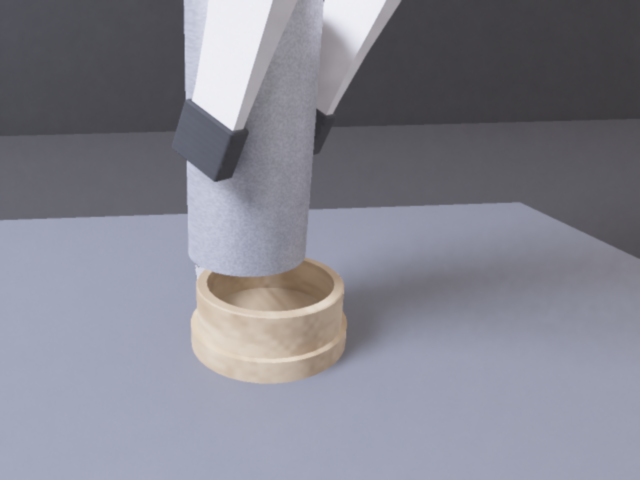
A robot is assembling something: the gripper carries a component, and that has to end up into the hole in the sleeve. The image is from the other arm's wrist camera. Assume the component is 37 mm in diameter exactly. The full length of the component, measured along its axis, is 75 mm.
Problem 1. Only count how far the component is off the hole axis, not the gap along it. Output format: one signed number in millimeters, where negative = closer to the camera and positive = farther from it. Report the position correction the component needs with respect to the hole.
2.2

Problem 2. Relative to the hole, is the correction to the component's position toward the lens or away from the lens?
Away from the lens

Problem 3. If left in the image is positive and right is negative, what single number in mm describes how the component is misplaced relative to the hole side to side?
+7.8 mm

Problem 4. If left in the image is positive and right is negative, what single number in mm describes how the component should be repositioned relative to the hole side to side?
-7.8 mm

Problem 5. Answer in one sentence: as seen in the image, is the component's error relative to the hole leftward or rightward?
Its error is leftward.
